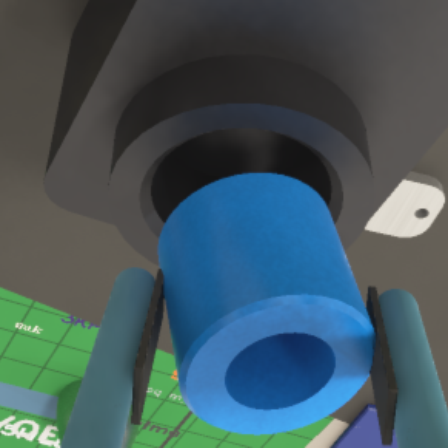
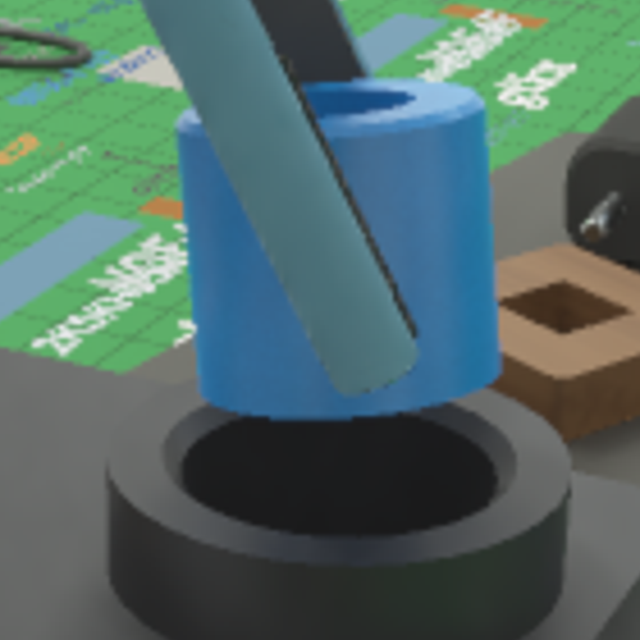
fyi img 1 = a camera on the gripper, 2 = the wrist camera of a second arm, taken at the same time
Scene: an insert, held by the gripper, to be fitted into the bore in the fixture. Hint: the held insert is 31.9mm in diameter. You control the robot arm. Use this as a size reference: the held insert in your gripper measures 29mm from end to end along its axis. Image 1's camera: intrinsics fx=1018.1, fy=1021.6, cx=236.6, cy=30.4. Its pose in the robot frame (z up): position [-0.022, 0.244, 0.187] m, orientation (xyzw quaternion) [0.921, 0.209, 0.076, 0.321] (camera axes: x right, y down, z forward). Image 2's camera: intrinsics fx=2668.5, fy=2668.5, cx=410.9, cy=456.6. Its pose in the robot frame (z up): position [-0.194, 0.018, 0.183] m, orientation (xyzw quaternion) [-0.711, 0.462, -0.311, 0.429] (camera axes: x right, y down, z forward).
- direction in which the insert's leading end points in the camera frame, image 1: [-0.18, -0.53, 0.83]

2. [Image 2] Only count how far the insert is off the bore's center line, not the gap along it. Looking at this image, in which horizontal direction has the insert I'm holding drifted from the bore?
To the right.
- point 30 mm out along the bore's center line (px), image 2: (350, 189)
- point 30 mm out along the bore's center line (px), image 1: (243, 341)
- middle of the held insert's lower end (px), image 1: (245, 241)
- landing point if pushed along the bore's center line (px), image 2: (347, 452)

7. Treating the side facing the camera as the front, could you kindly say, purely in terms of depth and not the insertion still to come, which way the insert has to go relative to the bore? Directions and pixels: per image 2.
Toward the front
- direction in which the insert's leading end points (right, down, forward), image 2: [0.07, 0.96, 0.28]
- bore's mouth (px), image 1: (241, 201)
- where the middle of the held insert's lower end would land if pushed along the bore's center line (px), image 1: (245, 204)
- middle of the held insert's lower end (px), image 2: (350, 377)
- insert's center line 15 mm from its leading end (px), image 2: (339, 237)
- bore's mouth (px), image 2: (340, 455)

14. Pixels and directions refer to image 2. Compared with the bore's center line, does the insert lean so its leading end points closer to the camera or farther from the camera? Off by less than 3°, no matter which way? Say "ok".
closer

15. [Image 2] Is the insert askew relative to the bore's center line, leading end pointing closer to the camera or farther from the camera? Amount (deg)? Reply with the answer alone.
10° closer

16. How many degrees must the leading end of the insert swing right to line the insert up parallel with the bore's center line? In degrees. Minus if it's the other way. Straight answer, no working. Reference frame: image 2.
-6

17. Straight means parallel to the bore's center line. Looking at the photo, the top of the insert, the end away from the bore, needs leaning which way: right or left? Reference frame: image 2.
right
